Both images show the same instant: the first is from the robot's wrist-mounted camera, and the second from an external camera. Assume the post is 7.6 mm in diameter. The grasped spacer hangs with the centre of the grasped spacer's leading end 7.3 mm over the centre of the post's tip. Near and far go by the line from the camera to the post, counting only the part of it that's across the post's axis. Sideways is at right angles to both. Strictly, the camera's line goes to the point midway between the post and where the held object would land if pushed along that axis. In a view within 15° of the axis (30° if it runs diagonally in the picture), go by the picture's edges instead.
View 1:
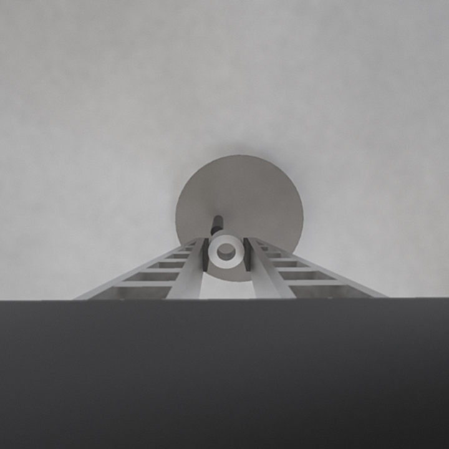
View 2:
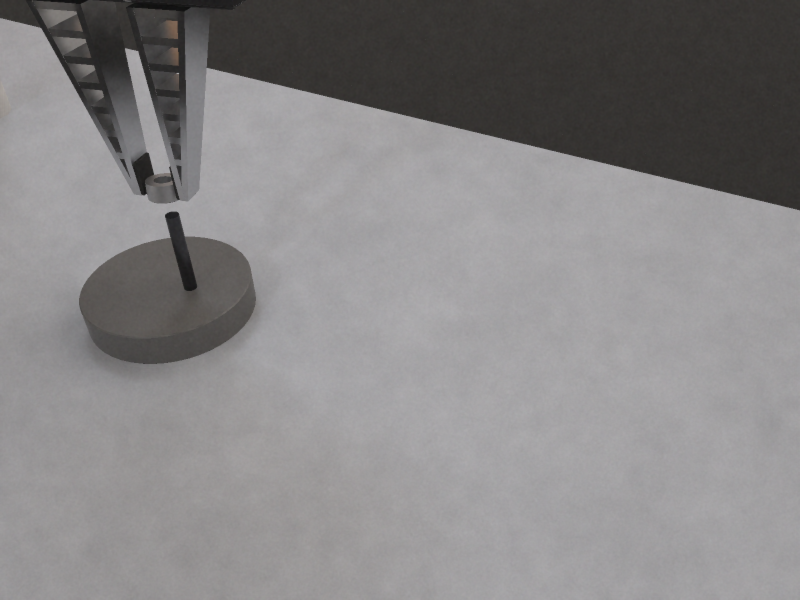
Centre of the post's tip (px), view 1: [217, 232]
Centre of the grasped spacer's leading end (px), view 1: [226, 245]
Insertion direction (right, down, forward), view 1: [0.00, -0.17, 0.99]
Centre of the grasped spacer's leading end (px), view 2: [166, 196]
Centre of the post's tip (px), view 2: [172, 214]
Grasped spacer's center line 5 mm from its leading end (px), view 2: [164, 188]
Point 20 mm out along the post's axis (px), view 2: [163, 182]
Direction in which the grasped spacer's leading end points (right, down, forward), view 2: [-0.02, 0.85, 0.53]
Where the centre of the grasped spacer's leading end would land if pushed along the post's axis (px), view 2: [169, 208]
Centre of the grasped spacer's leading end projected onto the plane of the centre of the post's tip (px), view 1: [225, 242]

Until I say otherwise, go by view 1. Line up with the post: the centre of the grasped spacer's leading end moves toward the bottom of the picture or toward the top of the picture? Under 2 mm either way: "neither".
Up

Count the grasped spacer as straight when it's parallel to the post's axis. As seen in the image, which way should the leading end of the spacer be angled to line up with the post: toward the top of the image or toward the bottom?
bottom

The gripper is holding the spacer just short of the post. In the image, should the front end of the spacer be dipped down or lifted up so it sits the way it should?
down
